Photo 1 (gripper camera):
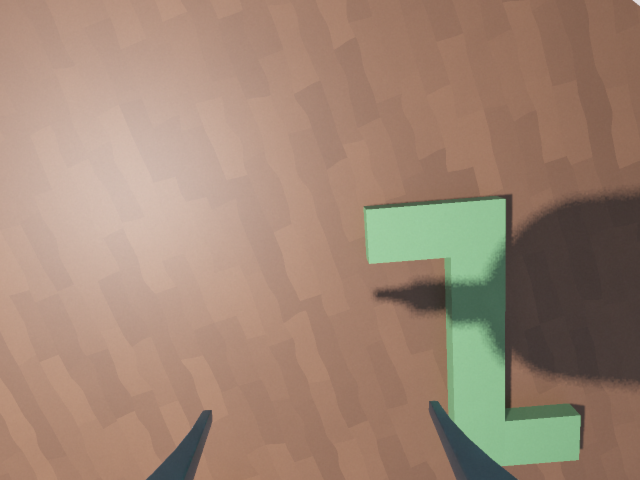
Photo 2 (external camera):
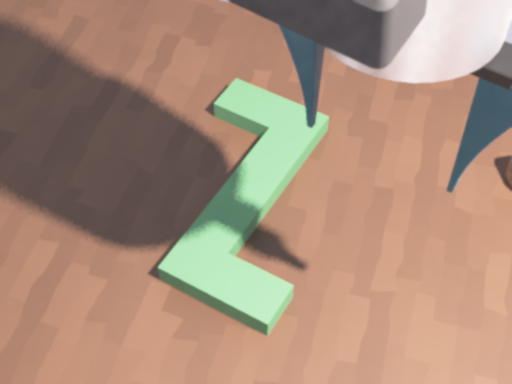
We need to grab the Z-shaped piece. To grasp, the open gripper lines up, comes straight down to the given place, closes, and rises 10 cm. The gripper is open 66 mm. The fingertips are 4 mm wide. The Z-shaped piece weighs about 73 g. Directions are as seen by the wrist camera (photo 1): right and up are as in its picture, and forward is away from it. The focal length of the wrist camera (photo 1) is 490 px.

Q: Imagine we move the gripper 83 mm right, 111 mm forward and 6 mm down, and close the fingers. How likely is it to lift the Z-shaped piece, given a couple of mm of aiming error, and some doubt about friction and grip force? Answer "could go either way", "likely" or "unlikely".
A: could go either way
